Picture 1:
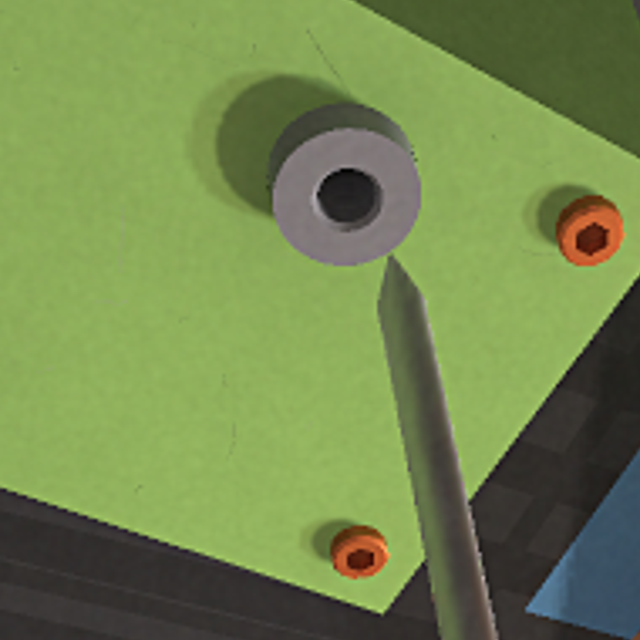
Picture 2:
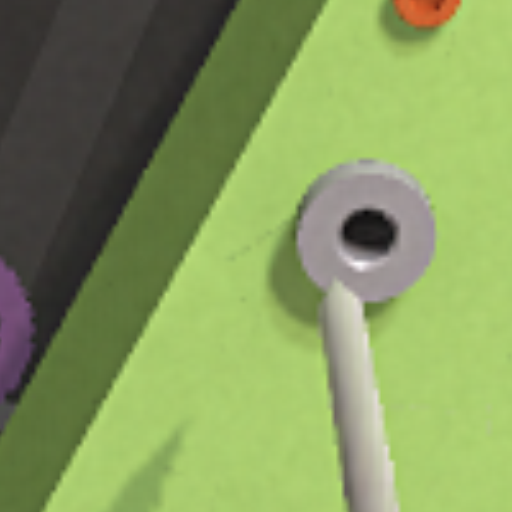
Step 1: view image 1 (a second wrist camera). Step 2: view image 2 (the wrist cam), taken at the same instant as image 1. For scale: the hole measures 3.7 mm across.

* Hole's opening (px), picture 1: (347,199)
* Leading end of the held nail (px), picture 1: (391,257)
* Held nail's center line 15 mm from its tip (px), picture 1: (427,435)
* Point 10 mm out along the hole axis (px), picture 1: (371,307)
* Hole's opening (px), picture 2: (367,238)
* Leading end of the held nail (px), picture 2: (335,282)
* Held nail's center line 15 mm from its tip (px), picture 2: (353,393)
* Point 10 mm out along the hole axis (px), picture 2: (381,301)
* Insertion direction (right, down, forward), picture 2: [-0.12, -0.30, 0.95]
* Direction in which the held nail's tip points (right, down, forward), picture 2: [-0.11, -0.32, 0.94]
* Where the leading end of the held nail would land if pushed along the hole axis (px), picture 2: (324,223)
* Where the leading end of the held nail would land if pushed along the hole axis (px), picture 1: (367,156)
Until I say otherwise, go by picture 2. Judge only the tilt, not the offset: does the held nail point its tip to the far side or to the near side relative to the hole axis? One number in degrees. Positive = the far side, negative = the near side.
-1.1
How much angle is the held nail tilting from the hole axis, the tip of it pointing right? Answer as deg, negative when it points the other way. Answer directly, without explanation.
0.7
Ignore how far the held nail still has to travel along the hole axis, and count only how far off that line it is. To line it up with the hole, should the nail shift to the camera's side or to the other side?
the other side
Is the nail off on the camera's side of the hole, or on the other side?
the camera's side
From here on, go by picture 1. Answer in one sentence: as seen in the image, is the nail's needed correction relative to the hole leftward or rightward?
Its needed correction is leftward.
